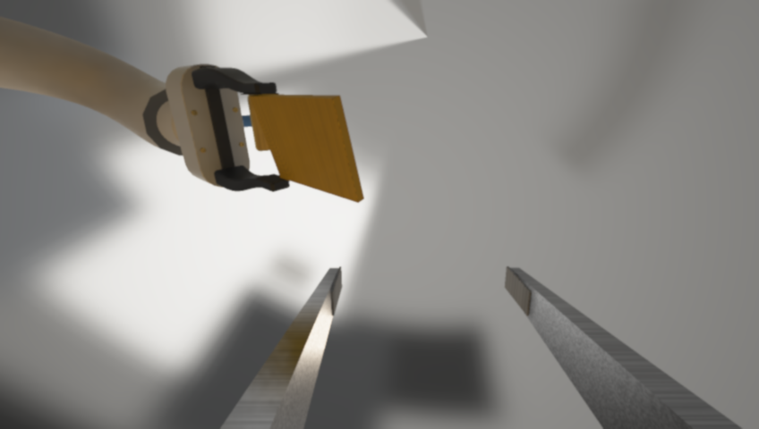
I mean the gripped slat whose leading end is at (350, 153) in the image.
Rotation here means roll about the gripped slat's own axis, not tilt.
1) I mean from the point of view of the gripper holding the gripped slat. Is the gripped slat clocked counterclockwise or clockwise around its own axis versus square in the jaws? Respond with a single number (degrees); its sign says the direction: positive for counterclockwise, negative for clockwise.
-13
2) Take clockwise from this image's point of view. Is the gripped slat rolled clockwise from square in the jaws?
no
